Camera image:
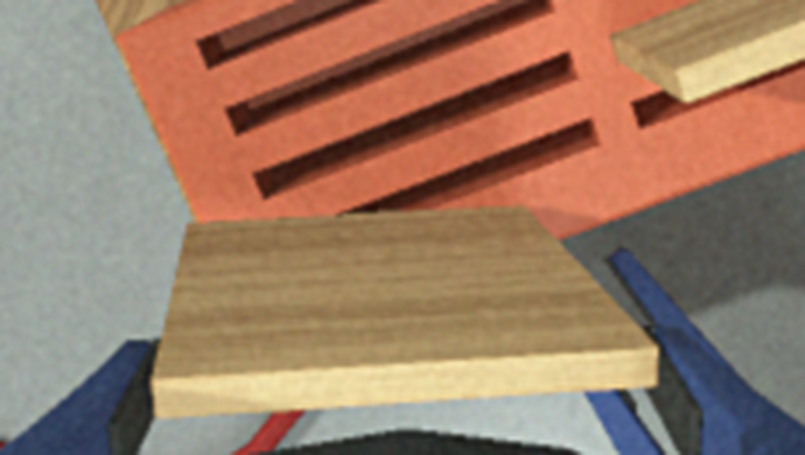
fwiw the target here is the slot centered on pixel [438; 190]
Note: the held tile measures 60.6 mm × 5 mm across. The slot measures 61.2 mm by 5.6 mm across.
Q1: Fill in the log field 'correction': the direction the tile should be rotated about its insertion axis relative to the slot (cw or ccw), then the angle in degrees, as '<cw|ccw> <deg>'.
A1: ccw 19.5
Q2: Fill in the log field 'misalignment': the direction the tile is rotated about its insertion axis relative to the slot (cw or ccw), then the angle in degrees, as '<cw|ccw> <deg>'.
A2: cw 19.5
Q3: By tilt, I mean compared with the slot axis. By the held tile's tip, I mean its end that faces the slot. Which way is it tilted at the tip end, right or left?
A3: left
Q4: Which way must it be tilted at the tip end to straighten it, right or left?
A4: right
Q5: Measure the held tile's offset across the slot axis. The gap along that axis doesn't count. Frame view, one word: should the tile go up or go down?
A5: up
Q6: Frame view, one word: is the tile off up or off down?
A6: down
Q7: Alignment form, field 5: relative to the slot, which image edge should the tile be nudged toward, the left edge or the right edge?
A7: Right edge
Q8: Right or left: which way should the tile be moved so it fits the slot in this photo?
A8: right
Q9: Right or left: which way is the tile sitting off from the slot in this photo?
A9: left
